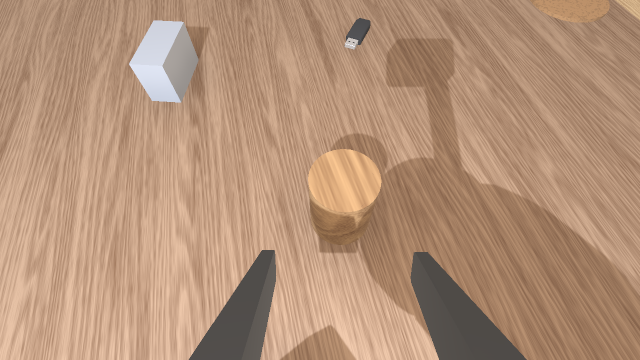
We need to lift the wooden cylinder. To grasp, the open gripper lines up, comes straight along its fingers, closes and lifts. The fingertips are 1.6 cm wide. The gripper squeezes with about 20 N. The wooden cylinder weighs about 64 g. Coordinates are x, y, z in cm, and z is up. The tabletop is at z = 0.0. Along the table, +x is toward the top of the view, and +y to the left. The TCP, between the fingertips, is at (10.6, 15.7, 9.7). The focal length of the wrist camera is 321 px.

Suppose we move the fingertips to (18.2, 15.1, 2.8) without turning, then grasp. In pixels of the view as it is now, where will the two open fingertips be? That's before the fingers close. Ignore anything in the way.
(301, 189) and (382, 190)

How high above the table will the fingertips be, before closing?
2.8 cm

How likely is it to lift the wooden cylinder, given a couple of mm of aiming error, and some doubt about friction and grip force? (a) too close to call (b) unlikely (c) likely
c

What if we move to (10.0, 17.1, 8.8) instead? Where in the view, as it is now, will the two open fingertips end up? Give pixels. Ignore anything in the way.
(247, 282) and (379, 283)

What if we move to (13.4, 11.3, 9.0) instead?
(367, 213) and (486, 214)

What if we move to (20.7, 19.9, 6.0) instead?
(231, 136) and (317, 137)

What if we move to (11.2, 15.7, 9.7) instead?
(276, 251) and (410, 252)

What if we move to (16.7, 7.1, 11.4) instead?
(451, 132) and (574, 133)

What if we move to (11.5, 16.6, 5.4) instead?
(270, 270) and (376, 271)

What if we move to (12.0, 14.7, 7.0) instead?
(302, 251) and (415, 253)
